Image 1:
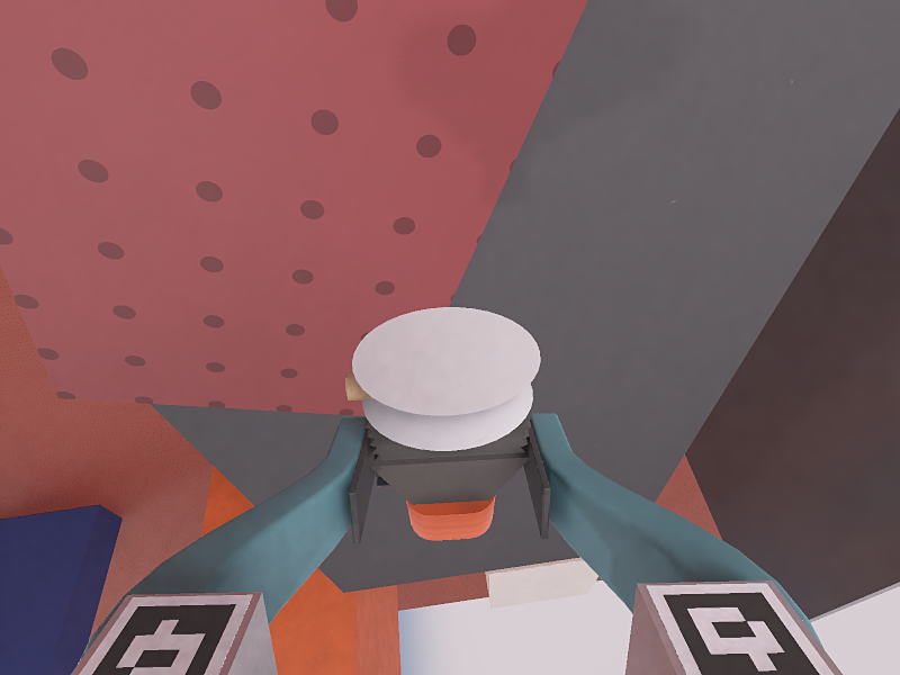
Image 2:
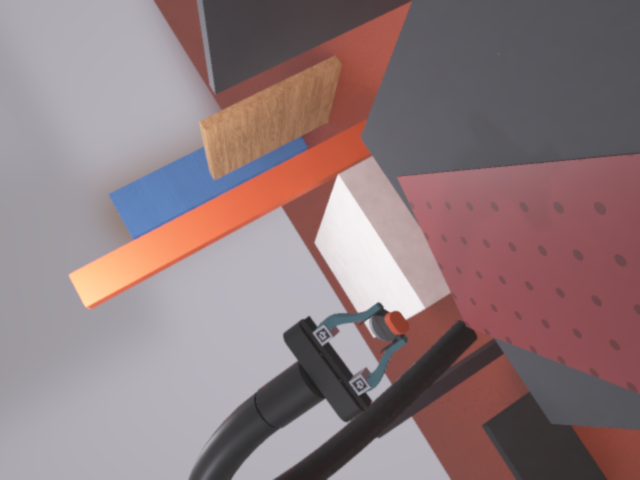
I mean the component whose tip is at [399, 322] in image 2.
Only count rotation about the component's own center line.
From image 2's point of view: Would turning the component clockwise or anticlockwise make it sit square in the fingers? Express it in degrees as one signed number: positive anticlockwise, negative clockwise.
2
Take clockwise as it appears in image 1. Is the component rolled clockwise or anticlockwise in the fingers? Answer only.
anticlockwise
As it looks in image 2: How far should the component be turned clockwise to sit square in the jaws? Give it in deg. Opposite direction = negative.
-2
